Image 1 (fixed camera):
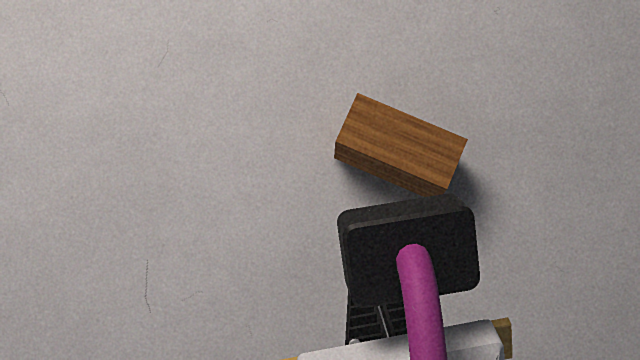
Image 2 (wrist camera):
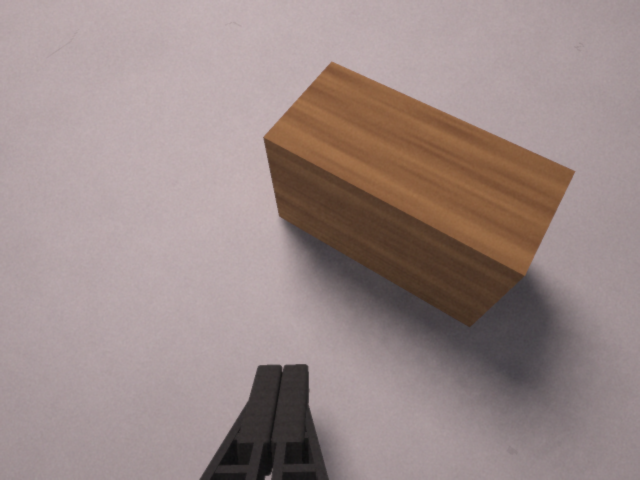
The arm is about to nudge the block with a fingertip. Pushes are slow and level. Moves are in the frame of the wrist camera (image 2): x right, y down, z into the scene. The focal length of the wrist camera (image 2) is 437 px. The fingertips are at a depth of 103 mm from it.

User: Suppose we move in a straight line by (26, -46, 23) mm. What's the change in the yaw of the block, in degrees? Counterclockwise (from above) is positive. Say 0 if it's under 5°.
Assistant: -20

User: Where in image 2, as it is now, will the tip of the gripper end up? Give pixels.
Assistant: (379, 195)

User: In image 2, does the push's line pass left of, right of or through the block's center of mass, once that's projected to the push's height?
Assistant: Left of it

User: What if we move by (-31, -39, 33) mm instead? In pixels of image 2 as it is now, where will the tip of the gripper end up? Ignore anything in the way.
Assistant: (192, 221)

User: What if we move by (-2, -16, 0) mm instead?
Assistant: (273, 311)

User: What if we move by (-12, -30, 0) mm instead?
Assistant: (234, 253)
